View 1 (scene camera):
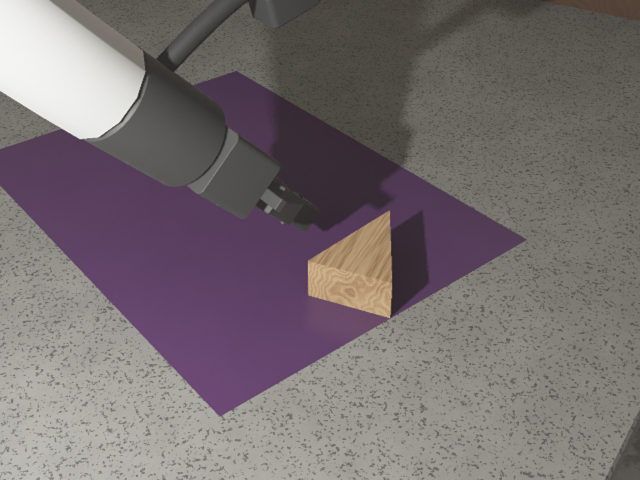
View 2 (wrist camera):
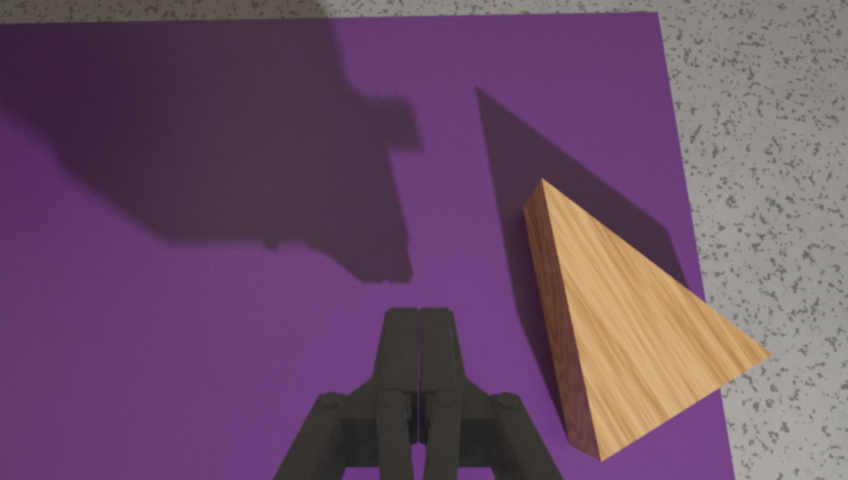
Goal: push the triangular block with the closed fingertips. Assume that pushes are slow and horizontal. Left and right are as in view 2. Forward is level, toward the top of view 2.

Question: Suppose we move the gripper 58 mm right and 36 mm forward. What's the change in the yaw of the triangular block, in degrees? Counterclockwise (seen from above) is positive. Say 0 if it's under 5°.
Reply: -31

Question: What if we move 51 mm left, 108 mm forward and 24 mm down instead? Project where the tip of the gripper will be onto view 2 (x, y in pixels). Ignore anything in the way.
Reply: [299, 79]
